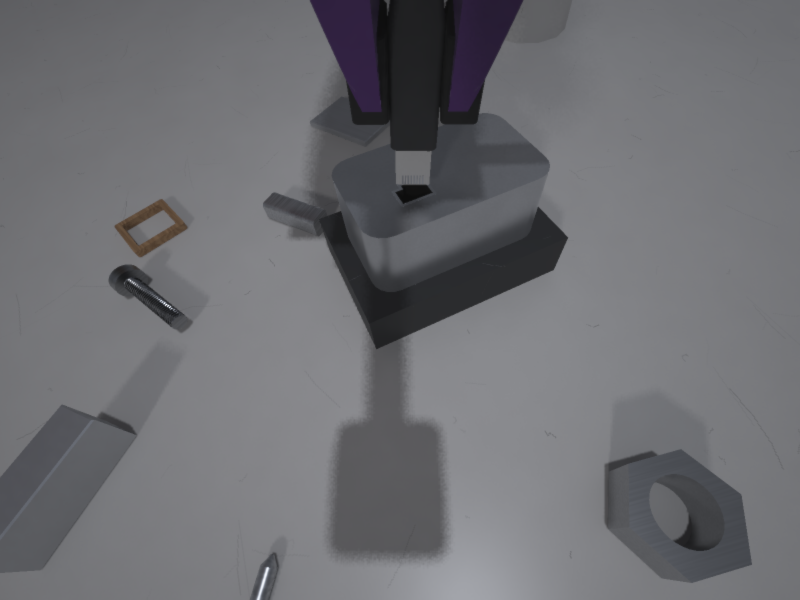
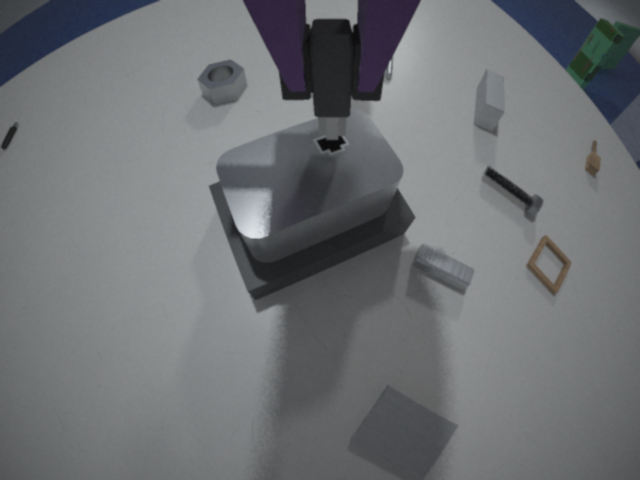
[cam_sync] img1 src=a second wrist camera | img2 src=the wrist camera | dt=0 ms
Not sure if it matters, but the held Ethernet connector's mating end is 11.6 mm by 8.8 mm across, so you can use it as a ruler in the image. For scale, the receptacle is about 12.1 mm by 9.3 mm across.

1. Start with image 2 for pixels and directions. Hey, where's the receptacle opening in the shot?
[331, 141]

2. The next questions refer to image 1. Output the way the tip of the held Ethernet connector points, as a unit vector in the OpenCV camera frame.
[0.01, 0.56, 0.83]

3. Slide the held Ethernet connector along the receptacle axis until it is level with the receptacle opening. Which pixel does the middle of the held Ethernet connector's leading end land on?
[413, 194]

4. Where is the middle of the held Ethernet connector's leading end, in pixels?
[412, 178]

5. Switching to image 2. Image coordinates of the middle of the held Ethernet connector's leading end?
[332, 130]

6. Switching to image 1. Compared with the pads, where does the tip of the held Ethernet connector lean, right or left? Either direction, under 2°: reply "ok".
ok

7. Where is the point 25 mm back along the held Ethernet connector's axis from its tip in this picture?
[414, 110]

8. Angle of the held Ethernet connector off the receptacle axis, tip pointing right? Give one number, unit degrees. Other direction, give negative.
-3.6

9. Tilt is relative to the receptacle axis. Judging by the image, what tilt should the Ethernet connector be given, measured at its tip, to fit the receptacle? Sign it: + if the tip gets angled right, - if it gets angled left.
3.6°

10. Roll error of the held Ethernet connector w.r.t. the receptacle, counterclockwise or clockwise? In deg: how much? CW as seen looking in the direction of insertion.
26.6° clockwise

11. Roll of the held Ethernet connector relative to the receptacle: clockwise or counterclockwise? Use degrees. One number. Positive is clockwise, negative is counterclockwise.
26.6

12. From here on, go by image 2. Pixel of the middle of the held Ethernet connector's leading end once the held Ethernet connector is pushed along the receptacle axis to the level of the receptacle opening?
[331, 140]

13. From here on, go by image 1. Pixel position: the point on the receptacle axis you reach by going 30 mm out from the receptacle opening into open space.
[409, 116]

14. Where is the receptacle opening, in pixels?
[413, 192]

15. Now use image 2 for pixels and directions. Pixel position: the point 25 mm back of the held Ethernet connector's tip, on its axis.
[332, 90]

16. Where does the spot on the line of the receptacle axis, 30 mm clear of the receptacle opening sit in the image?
[335, 95]

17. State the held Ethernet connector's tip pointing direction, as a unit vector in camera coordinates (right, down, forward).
[0.04, 0.33, 0.94]

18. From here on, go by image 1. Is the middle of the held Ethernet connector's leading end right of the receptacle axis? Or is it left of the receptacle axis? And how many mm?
0 mm

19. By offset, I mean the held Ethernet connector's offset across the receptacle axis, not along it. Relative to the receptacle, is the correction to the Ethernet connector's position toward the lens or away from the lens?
Away from the lens

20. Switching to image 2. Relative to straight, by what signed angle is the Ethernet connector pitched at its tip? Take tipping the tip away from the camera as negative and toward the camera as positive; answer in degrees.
-1.6°
